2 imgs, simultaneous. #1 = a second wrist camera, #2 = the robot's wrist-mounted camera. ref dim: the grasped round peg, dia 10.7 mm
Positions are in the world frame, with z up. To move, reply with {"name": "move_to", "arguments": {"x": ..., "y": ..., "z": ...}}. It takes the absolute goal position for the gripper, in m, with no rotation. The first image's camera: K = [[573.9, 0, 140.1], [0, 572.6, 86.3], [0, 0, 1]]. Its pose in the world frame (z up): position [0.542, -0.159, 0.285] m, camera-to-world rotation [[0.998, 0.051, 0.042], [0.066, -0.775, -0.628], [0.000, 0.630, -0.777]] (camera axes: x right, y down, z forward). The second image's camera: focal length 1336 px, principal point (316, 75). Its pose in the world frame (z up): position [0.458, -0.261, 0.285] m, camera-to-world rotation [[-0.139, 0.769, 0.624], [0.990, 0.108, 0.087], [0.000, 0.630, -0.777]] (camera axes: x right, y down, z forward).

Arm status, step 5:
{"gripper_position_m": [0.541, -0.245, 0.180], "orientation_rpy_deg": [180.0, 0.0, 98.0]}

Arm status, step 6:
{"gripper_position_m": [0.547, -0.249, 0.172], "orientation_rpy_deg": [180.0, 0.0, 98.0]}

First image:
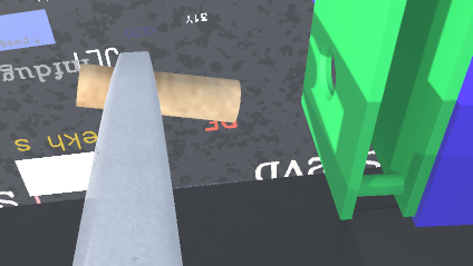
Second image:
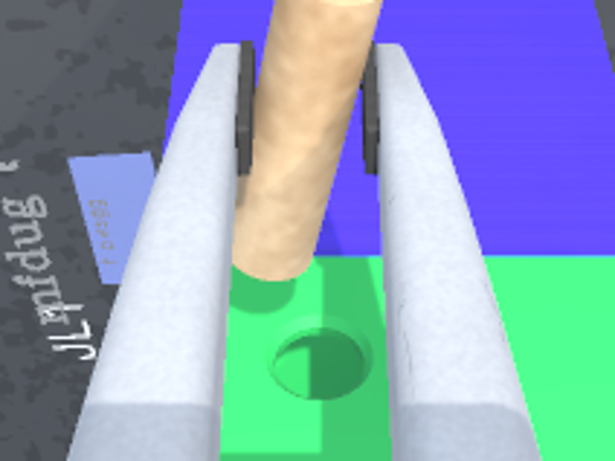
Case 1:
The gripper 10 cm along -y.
{"name": "move_to", "arguments": {"x": 0.547, "y": -0.349, "z": 0.172}}
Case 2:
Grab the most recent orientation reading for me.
[180.0, 0.0, 98.0]
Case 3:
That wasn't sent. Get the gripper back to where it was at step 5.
{"name": "move_to", "arguments": {"x": 0.541, "y": -0.245, "z": 0.180}}
